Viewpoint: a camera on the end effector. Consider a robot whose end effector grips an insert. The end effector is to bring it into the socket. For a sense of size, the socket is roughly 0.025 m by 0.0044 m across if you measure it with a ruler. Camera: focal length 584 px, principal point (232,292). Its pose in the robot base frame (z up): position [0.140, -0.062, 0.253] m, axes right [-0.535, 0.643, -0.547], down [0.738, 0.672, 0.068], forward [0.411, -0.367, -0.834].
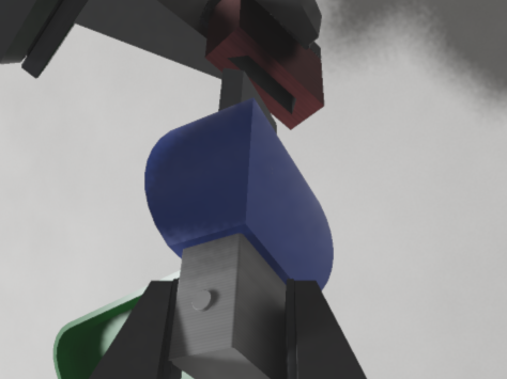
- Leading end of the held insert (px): (254,100)
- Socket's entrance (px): (267,82)
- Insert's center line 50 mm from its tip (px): (243,268)
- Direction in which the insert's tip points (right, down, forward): [0.06, -0.85, 0.52]
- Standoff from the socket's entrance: 12 mm
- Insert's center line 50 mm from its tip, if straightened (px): (249,264)
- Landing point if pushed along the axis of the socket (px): (254,70)

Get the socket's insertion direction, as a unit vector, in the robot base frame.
[-0.41, -0.74, -0.53]

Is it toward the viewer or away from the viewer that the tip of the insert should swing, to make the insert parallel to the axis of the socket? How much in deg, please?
Away, 1°

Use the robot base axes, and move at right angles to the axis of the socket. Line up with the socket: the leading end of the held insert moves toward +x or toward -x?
+x

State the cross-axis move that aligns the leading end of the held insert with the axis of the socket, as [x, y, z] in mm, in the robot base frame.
[1.1, 2.4, -4.2]

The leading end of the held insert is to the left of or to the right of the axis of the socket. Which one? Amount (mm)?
Left, 3 mm

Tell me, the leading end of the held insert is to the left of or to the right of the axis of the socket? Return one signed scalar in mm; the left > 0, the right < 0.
3

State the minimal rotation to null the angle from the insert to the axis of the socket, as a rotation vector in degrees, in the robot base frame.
[0, -1, 2]

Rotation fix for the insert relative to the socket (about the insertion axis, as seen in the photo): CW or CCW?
CCW

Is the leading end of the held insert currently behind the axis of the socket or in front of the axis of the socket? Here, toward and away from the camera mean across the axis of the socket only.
In front

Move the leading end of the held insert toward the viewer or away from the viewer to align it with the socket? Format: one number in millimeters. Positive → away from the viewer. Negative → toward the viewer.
4
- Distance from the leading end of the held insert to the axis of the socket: 5 mm
